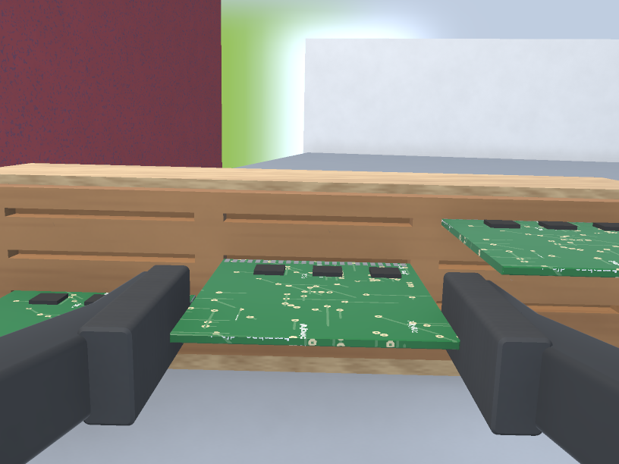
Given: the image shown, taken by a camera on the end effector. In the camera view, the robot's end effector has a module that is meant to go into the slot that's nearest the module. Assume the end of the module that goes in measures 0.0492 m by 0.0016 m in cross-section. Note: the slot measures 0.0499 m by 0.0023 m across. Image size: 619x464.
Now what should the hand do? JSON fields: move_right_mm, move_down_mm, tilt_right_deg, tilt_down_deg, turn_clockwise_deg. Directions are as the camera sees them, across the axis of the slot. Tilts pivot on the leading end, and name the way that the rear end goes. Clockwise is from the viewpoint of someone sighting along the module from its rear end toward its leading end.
{"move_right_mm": 0.0, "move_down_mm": -0.3, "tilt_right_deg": 0, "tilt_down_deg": 0, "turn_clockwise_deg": 0}
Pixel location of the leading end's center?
[316, 263]
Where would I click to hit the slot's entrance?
[316, 261]
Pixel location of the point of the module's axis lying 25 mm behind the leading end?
[316, 287]
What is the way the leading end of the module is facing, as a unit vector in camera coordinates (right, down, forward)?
[0.00, -0.21, 0.98]
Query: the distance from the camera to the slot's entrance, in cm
16.9 cm
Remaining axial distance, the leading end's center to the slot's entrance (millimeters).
Unclear from nearly end-on: about 0 to 15 mm. A side view would settle it.
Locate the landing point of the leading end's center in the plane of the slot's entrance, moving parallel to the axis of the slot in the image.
[316, 262]
